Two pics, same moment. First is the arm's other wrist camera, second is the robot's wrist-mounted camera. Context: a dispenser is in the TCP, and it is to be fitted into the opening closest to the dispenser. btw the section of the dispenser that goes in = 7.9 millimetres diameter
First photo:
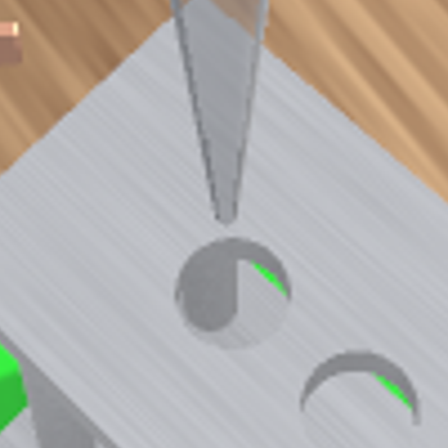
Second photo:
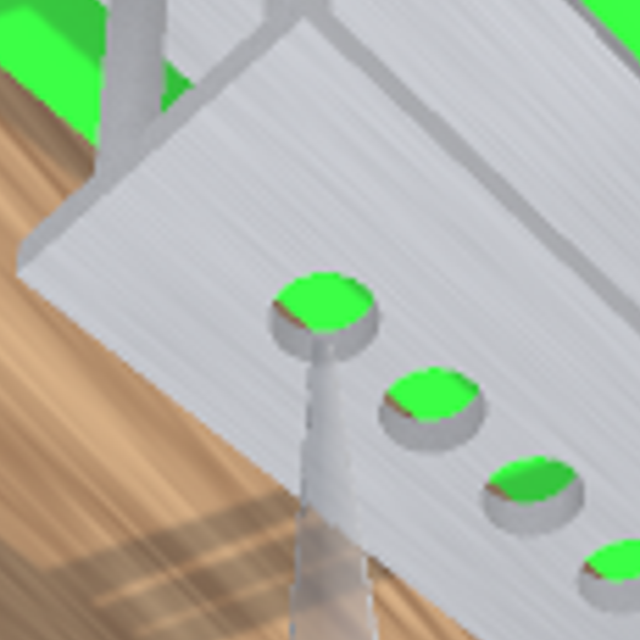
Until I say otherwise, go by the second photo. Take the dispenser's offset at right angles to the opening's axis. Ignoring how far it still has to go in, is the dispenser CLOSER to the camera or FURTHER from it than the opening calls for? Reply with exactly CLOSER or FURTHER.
CLOSER
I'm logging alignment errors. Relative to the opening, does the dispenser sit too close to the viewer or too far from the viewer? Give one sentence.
It sits too close to the viewer.
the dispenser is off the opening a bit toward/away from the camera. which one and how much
toward, 3.0 mm
